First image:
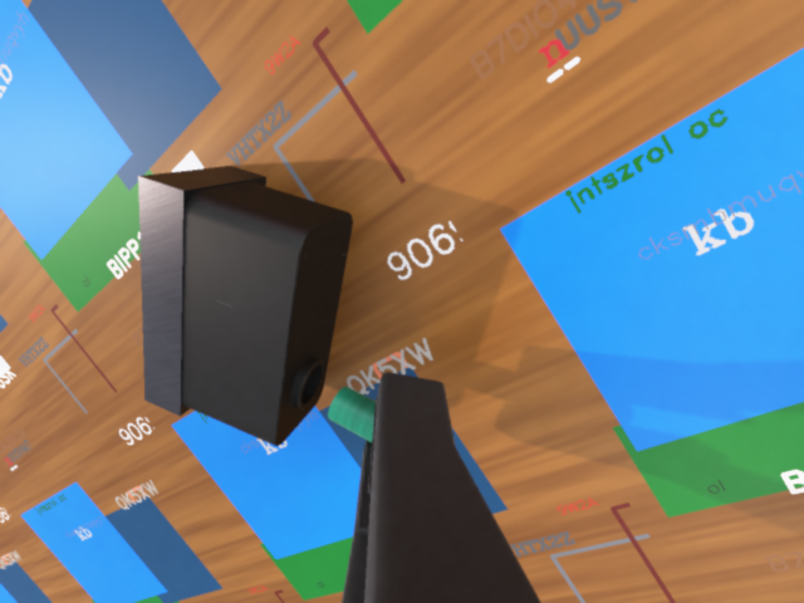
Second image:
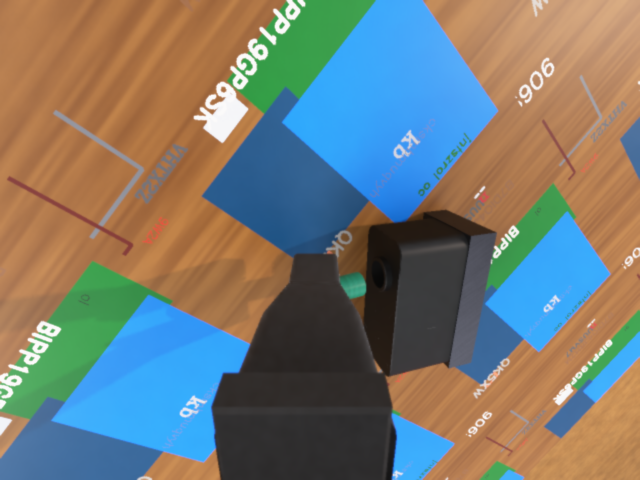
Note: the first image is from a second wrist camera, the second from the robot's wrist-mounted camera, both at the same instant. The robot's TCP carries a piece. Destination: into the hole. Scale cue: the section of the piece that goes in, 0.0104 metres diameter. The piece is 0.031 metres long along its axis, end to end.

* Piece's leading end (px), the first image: (338, 402)
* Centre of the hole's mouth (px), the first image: (312, 384)
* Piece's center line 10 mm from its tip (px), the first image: (368, 418)
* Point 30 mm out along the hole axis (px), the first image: (404, 421)
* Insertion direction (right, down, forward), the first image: [-0.93, -0.32, 0.20]
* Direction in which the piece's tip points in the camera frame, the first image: [-0.87, -0.37, 0.33]
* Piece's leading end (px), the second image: (359, 283)
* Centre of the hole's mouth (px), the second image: (377, 274)
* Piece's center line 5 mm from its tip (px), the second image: (349, 286)
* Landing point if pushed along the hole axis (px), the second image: (381, 280)
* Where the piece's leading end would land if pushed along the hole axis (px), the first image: (306, 389)
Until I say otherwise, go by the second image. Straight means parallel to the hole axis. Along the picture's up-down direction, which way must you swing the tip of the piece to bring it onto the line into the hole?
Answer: Downward
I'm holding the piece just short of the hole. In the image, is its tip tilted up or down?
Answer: Up
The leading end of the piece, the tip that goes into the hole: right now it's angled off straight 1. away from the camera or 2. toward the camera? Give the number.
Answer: 1
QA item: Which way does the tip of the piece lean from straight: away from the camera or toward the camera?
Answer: The tip leans 7° away from the camera.
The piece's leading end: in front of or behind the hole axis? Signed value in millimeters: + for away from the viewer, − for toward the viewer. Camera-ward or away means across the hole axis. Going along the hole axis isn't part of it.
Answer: -3.1
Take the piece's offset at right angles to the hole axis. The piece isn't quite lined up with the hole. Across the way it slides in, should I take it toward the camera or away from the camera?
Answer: away
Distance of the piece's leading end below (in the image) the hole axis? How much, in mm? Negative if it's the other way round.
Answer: +2.7
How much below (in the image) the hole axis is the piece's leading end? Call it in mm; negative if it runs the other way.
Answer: +2.7
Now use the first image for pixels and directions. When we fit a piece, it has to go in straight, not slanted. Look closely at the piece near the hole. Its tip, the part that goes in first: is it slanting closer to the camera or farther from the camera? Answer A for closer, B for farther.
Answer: B
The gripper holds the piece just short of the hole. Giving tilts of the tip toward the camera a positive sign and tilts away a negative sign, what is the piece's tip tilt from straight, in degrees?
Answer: -7°
